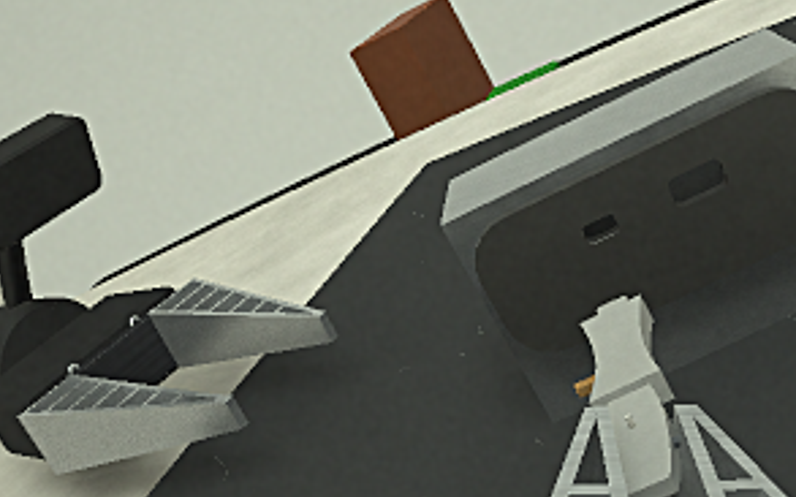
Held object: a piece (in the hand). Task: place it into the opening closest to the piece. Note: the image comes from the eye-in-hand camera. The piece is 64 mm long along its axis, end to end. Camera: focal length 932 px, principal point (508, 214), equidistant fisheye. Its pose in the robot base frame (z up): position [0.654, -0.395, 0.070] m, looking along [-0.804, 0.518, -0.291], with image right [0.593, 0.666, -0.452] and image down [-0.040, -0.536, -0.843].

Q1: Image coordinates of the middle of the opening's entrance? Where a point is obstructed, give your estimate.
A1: (601, 229)
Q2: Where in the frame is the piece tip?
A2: (614, 308)
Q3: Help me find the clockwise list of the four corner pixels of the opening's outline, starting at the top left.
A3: (581, 228), (612, 213), (620, 230), (589, 244)
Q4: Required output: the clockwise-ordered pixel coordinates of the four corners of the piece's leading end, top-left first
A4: (595, 308), (625, 294), (632, 308), (603, 322)
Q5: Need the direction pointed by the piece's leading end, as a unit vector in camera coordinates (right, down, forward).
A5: [0.03, -0.31, 0.95]
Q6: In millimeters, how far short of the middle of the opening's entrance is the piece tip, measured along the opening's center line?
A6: 26.1 mm
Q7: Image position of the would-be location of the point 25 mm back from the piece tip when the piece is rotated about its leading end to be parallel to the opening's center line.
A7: (629, 368)
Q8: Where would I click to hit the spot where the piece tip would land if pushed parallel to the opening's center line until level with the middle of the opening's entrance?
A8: (602, 259)
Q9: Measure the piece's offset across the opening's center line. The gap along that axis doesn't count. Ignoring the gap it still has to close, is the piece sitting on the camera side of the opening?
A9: No
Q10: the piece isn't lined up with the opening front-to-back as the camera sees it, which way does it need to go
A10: forward, toward the camera
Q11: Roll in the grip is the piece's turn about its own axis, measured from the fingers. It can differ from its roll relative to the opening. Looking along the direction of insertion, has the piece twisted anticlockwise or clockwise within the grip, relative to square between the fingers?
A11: anticlockwise
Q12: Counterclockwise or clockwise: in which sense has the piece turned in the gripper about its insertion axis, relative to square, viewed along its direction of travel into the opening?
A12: Counterclockwise
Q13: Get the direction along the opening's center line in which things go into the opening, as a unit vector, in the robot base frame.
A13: [-0.75, 0.66, 0.00]
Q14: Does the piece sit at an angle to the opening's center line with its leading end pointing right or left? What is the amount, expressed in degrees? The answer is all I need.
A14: Right, 1°
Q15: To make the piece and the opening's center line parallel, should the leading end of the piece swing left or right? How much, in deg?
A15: Left, 1°
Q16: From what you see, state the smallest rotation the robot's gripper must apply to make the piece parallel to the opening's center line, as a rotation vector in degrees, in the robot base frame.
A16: [1, 1, 1]
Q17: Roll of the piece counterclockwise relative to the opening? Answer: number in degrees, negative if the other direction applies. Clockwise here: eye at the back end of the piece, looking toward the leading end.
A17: +2
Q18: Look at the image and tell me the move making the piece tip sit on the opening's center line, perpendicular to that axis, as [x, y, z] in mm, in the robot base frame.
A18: [1.9, 2.1, 6.7]
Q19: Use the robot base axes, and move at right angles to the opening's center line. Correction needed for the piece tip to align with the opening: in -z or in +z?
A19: +z
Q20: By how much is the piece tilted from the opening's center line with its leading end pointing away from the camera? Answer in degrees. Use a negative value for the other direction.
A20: +1
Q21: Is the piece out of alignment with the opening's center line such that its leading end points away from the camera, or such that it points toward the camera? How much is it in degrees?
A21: Away, 1°
